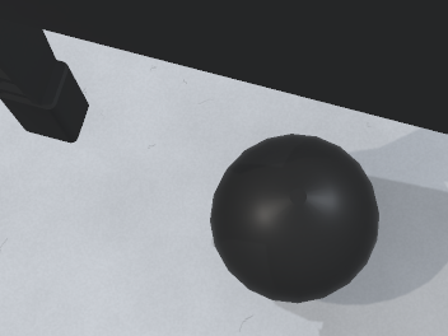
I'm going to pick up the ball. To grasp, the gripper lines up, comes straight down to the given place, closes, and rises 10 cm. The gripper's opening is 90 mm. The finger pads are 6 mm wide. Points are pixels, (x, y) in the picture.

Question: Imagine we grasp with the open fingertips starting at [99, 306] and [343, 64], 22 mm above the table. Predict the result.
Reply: A finger catches its edge, and pushes it aside.
